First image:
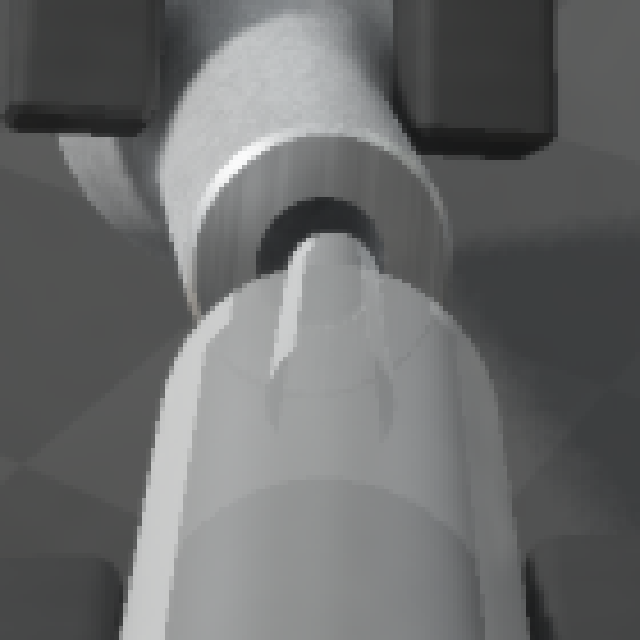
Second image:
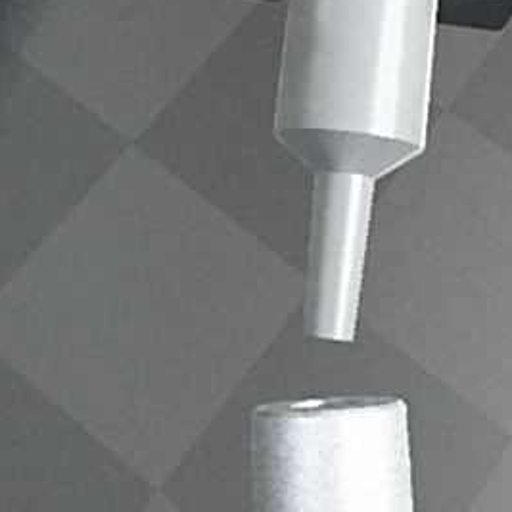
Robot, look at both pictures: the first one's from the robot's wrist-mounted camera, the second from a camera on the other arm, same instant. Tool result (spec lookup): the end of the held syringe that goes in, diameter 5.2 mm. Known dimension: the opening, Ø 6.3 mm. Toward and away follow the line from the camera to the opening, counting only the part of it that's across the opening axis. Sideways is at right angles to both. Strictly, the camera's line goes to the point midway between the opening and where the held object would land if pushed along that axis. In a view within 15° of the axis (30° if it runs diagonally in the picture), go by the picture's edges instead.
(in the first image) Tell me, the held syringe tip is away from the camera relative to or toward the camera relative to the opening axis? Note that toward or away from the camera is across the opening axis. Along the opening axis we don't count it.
Toward
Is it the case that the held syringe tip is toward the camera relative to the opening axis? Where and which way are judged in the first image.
Yes
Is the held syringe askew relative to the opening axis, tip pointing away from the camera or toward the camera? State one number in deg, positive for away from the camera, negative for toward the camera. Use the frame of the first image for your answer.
+4
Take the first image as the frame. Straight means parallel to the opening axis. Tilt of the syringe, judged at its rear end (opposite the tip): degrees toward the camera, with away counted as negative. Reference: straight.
4°
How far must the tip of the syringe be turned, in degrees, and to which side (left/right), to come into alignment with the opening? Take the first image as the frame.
8 degrees, left
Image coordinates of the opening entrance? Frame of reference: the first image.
(320, 263)
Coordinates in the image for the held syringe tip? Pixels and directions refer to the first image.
(332, 278)
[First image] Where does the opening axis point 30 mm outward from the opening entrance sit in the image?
(446, 570)
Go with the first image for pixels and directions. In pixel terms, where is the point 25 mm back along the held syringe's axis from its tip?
(327, 536)
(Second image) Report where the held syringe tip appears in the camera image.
(328, 337)
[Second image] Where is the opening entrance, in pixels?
(327, 403)
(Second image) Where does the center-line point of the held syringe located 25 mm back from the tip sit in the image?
(357, 52)
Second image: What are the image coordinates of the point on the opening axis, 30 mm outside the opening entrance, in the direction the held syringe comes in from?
(308, 59)
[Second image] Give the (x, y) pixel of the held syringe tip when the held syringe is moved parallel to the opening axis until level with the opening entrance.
(331, 405)
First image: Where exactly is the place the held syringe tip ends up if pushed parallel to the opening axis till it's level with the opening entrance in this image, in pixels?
(314, 235)
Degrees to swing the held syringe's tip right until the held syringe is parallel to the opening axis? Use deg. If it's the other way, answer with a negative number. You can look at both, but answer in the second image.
+9
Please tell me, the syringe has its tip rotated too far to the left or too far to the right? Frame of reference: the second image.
Too far to the left.
